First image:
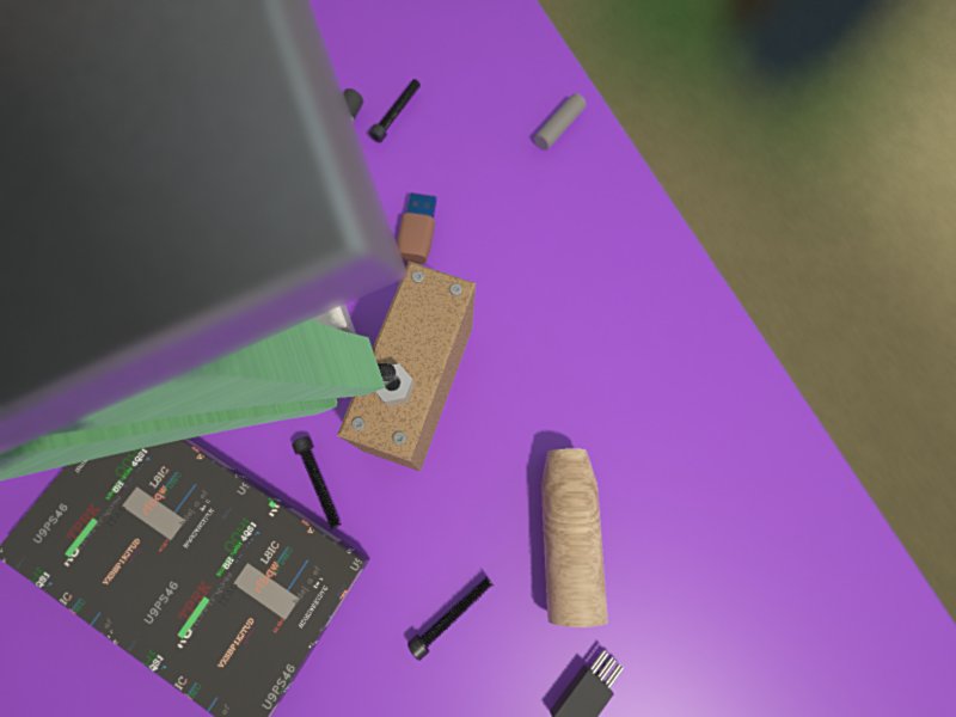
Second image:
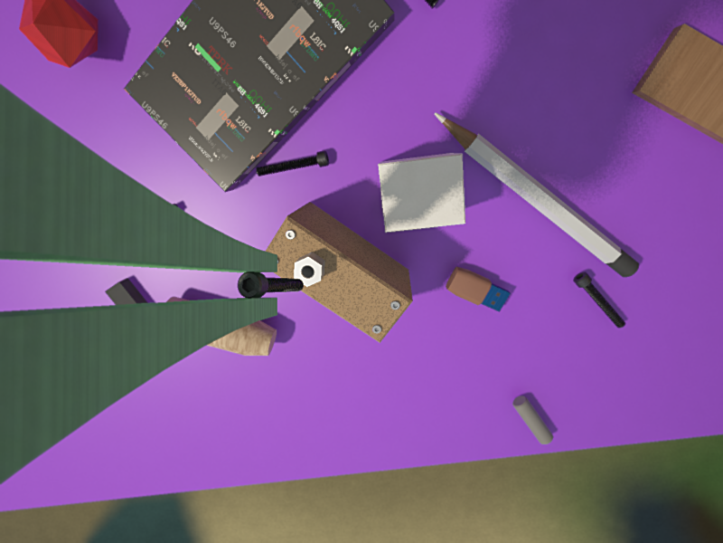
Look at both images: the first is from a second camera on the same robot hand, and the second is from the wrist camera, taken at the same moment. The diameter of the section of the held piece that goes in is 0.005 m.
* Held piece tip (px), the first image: (388, 372)
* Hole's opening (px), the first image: (391, 382)
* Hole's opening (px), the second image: (307, 271)
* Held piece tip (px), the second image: (297, 285)
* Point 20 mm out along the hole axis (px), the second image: (296, 287)
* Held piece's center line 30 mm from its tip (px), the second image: (260, 285)
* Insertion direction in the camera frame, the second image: [0.07, -0.29, 0.96]
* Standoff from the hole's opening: 14.9 mm
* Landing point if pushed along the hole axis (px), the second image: (306, 273)
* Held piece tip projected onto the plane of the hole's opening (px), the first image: (394, 384)

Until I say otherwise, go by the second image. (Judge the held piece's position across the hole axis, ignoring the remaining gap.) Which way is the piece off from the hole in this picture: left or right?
left

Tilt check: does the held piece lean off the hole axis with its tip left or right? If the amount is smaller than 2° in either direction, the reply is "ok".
Right

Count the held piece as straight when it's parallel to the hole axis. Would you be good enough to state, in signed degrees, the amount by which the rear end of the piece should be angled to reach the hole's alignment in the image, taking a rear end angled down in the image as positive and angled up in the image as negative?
+18°
